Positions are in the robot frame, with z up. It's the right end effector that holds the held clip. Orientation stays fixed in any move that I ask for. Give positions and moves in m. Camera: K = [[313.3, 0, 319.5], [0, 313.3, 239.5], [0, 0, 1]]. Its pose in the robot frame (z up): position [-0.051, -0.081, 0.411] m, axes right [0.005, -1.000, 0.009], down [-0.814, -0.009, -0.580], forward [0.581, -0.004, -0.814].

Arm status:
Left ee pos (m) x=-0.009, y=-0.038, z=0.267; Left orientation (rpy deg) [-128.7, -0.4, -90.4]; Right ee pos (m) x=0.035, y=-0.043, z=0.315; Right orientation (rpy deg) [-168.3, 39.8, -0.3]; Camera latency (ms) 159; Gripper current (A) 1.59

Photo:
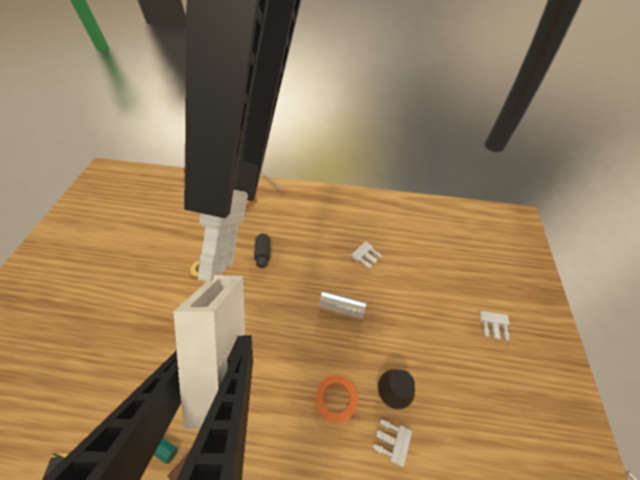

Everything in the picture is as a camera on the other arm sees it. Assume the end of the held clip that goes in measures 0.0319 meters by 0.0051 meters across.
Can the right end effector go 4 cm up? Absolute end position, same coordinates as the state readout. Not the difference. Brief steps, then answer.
Now at x=0.035, y=-0.043, z=0.315
Move by x=0.000, y=0.000, z=0.040
x: 0.035 + 0.000 = 0.035
y: -0.043 + 0.000 = -0.043
z: 0.315 + 0.040 = 0.355
Answer: x=0.035, y=-0.043, z=0.355

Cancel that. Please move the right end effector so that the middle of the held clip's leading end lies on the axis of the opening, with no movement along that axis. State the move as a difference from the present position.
x=-0.004, y=0.000, z=0.003
